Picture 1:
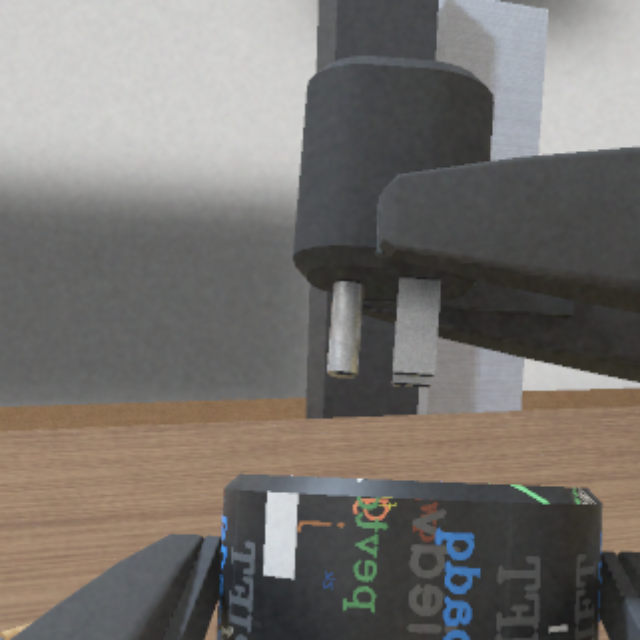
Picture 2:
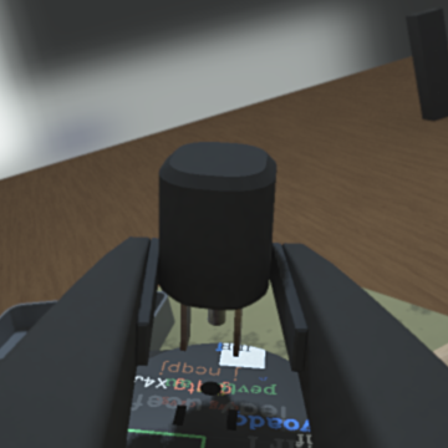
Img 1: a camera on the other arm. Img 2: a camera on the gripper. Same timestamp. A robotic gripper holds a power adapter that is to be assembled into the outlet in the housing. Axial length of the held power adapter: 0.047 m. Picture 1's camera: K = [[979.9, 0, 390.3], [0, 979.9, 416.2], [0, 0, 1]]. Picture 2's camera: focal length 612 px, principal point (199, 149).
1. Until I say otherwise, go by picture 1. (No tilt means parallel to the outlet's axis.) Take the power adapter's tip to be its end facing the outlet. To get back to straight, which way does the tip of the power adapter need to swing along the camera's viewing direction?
Away from the camera
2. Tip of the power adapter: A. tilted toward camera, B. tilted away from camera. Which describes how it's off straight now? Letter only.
A
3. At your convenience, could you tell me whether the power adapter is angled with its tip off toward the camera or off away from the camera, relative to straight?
Toward
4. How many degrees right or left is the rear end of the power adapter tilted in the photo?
1.9° right.
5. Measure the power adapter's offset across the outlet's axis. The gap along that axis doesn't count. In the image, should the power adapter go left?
No
